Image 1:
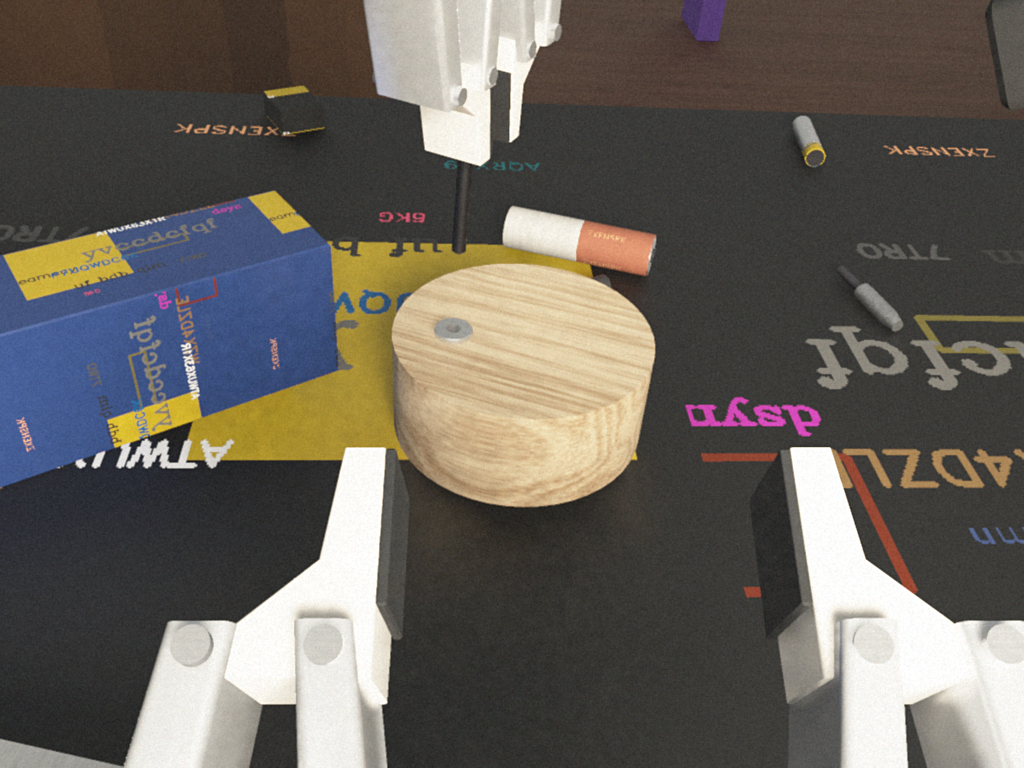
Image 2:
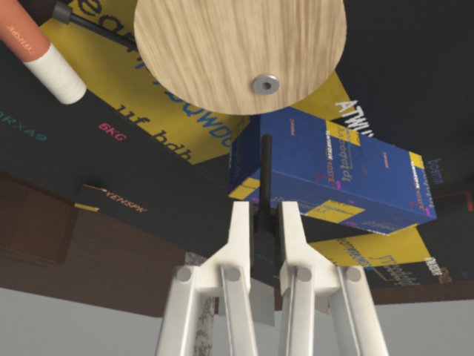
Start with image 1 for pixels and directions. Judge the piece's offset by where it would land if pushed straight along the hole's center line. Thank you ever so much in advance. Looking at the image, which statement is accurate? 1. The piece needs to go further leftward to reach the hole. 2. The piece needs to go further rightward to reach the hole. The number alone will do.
1
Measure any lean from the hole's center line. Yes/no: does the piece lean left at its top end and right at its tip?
no
